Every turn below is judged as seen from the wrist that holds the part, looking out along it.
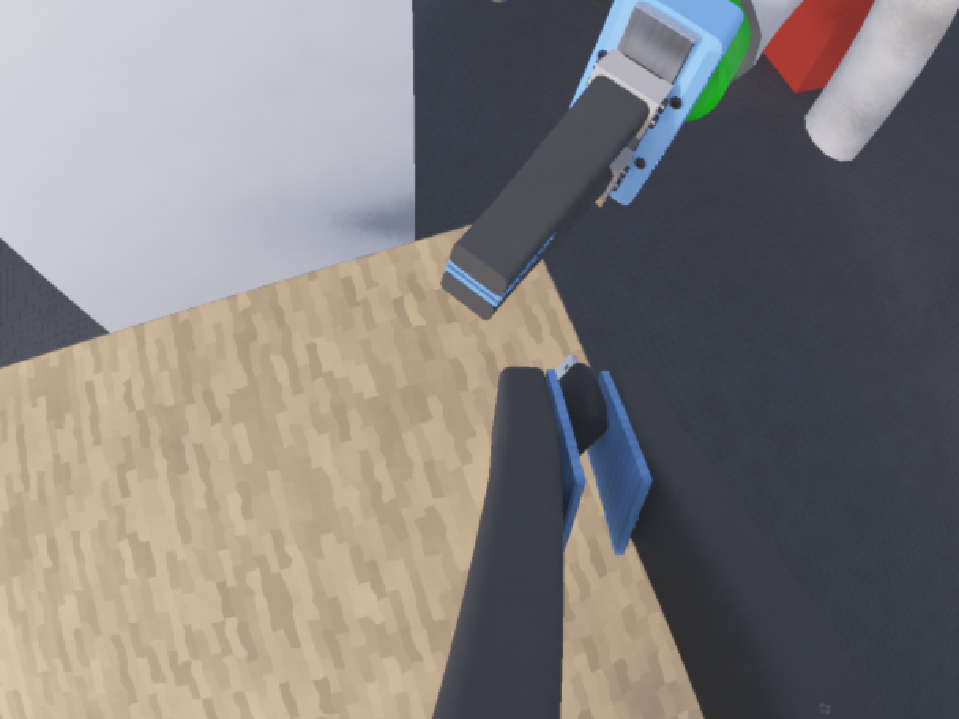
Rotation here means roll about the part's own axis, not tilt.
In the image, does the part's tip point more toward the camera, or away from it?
Away
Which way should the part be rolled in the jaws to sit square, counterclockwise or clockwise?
Counterclockwise
